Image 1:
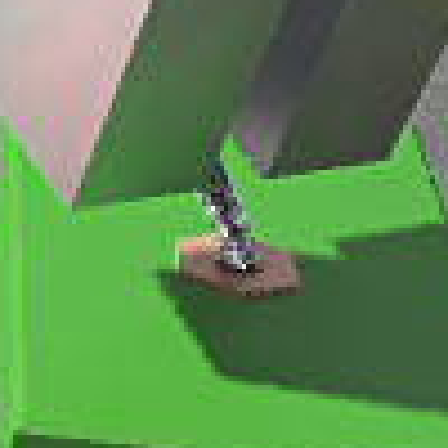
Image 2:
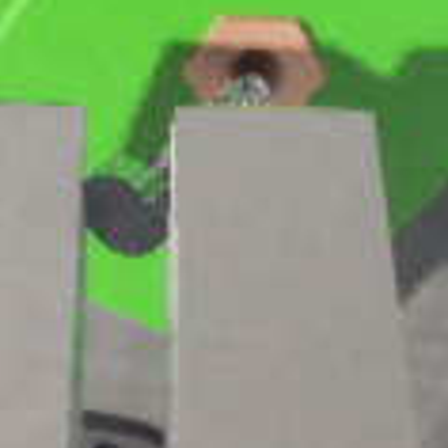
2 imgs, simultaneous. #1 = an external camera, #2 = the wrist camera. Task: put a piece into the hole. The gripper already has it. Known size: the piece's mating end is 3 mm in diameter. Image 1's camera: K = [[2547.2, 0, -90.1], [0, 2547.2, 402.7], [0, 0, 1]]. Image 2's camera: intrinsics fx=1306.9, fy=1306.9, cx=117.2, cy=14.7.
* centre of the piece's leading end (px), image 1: [243, 256]
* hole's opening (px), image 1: [237, 261]
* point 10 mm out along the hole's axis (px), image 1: [257, 160]
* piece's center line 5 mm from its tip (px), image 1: [226, 217]
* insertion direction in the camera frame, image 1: [-0.11, 0.86, 0.50]
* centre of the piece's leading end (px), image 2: [252, 87]
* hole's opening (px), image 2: [254, 74]
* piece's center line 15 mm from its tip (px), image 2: [158, 177]
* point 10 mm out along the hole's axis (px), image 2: [262, 147]
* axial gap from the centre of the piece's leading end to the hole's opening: 0.9 mm
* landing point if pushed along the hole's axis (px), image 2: [252, 81]
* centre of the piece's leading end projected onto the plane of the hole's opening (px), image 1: [241, 265]
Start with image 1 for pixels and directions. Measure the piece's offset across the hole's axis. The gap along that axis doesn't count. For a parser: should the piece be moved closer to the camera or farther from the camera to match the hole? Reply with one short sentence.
It should be moved farther from the camera.
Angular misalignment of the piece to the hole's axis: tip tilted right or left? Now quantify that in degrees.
25 degrees right
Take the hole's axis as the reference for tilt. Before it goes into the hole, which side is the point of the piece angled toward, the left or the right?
It's angled toward the right.
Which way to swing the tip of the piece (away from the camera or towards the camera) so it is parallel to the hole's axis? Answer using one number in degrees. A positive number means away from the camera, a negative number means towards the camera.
-21
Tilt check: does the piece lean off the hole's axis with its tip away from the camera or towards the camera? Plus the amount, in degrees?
21 degrees away
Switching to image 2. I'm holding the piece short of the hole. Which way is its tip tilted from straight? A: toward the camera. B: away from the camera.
B
